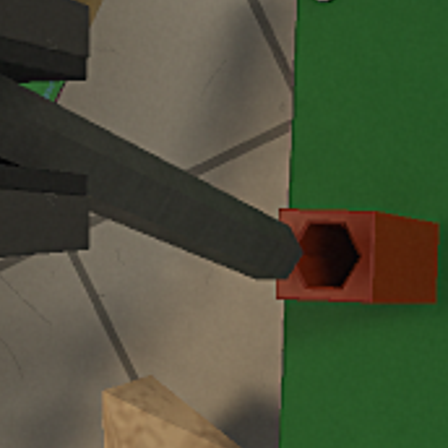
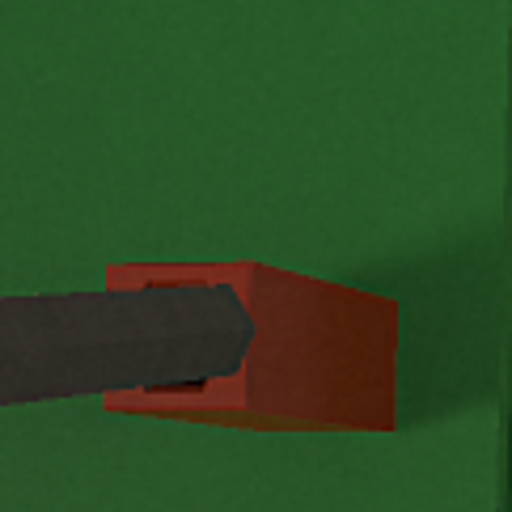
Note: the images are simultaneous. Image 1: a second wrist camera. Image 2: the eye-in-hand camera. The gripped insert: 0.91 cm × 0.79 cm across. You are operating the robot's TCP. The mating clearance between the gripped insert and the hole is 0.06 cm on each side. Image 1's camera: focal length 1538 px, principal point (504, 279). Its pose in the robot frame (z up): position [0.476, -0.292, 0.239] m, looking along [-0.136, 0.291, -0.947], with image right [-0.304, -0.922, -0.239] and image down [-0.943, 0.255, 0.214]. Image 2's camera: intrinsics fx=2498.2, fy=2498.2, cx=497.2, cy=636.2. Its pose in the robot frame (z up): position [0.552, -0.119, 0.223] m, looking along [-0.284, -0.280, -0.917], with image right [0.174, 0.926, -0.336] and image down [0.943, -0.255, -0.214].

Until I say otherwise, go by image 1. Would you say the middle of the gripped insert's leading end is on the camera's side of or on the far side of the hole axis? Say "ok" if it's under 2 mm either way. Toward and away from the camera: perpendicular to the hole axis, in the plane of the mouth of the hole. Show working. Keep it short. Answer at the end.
Image 1: leading end at (273, 253), hole at (324, 255)
Image 2: leading end at (210, 330), hole at (175, 336)
Let g be the gap along the axis, d the offset away from image 1's camera, and s the offset downward in image 1
s ≈ 0.4 mm
In image 1 it looks 7.3 mm out along the axis: 0.35 g + 0.94 d = 7.3
In image 2 it looks -2.9 mm out along the axis: 0.48 g - 0.87 d + 0.11 s = -2.9
Solving: g = 4.7 mm, d = 6.0 mm
Answer: far side

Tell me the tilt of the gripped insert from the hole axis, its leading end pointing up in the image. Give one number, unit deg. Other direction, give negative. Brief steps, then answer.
Leading end at (273, 253)
50 mm back along its center line: (109, 176)
If it were straight, that would be at (104, 237)
The difference has a component of 61.1 px up in the image
At about 8.84 px/mm, that's 61.1 / 8.84 = 6.9 mm
Its back end leans asin(6.9 / 50) = 8° that way, so its leading end points down in the image
Answer: -8

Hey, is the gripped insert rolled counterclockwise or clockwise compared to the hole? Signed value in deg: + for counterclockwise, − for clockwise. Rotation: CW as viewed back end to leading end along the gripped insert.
2
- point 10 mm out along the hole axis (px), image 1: (299, 252)
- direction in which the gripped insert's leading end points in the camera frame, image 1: [0.23, 0.16, 0.96]
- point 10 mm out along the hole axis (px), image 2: (120, 325)
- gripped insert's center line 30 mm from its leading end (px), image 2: (31, 347)
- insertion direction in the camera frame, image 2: [0.35, -0.02, 0.94]
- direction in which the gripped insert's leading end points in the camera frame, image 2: [0.35, -0.16, 0.92]
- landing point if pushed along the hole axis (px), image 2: (234, 335)
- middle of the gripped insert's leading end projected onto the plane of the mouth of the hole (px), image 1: (285, 254)
